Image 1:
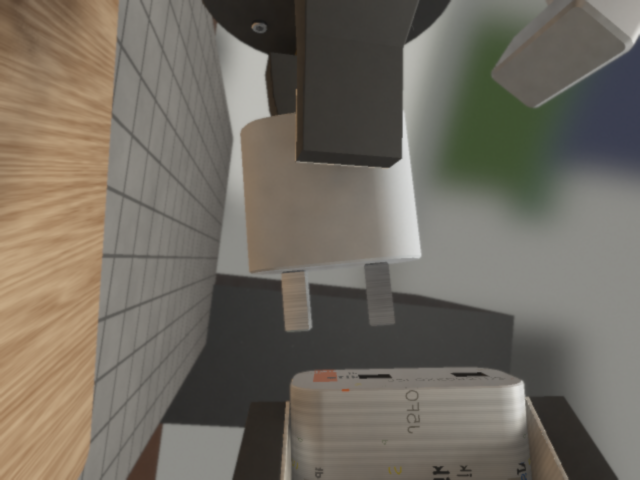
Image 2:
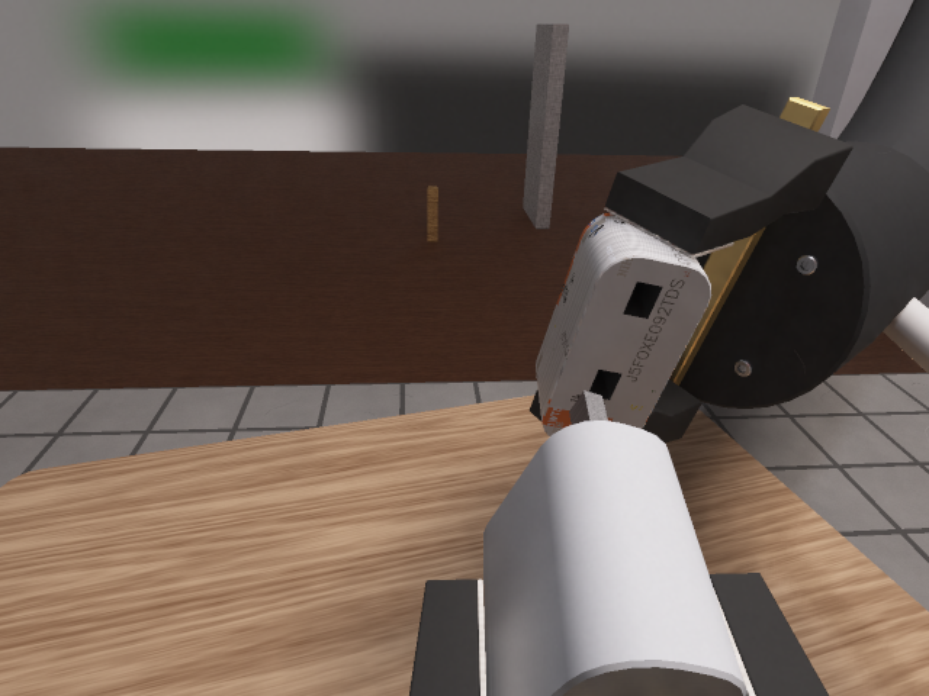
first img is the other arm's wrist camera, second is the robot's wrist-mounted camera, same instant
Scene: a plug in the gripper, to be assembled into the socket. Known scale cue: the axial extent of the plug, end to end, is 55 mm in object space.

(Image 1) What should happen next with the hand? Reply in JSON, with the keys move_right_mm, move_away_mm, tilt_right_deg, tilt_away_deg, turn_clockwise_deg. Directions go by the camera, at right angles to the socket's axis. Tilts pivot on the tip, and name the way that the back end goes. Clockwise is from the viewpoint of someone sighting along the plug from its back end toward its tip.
{"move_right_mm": 19.5, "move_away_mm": -6.6, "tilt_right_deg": 3, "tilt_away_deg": 2, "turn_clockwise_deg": -9}
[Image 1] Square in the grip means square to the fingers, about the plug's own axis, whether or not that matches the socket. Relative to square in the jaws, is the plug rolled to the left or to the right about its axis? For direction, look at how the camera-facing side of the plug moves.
Left
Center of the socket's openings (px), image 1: (421, 375)
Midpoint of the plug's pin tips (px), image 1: (340, 327)
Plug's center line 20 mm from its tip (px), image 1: (333, 251)
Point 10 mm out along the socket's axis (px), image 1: (419, 331)
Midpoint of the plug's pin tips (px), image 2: (560, 436)
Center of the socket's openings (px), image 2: (622, 344)
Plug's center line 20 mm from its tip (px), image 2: (572, 518)
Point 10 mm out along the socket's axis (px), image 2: (632, 374)
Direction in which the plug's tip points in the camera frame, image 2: [0.02, -0.63, 0.77]
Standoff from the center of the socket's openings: 10.7 mm
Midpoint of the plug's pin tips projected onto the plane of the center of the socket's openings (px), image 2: (555, 403)
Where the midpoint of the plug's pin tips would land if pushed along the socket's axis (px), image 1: (341, 370)
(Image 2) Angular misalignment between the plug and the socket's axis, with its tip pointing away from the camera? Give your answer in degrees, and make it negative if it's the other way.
-4
